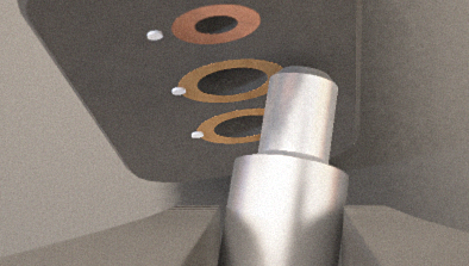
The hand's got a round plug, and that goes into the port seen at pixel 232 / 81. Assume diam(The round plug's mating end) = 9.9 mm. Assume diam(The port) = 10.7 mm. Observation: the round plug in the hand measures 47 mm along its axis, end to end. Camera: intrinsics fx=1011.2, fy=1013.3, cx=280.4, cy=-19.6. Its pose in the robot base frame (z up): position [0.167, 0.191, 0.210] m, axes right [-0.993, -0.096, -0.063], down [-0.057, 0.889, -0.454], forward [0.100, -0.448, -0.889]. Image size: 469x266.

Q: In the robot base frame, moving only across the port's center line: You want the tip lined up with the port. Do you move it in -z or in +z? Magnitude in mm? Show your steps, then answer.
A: Move right ≈ -10.7 mm, along [-0.97, -0.23, -0.02]
Move away from the camera ≈ 4.8 mm, along [0.02, 0.01, -1.00]
z: -10.7 × -0.02 + 4.8 × -1.0 = -4.6 mm
Final answer: 4.6 mm -z
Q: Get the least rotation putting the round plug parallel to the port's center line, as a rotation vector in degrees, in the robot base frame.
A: [4, 1, 16]
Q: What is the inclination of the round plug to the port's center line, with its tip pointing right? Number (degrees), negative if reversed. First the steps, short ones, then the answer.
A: Tip at [305, 74]
20 mm back along its center line: [285, 213]
If it were straight, that would be at [326, 210]
The difference has a component of 41.1 px left
At about 7.36 px/mm, that's 41.1 / 7.36 = 5.6 mm
Its back end leans asin(5.6 / 20) = 16° that way, so its tip points right
Final answer: 16
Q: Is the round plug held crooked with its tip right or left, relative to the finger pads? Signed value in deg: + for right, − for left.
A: 8
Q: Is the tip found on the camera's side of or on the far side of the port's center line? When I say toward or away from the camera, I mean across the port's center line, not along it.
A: Camera's side
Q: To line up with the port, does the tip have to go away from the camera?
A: Yes
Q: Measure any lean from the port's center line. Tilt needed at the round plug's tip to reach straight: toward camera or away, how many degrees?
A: Away, 5°
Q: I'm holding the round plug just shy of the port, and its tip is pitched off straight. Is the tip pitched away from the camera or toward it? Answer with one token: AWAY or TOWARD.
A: TOWARD
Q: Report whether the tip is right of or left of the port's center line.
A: Right
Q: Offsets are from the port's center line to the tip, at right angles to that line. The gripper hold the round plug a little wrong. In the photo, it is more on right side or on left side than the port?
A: Right side
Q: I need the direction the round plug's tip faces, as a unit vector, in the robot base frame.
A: [-0.05, -1.00, 0.07]
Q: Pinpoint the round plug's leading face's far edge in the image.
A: [305, 81]
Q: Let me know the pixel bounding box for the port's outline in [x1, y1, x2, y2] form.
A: [197, 67, 267, 95]
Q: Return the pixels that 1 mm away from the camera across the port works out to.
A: 2.5
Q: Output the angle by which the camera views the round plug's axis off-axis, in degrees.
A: 73
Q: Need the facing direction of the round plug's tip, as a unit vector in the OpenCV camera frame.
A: [0.15, -0.91, 0.38]
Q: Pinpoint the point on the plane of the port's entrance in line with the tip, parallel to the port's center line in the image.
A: [302, 59]
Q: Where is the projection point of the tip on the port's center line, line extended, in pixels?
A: [234, 96]
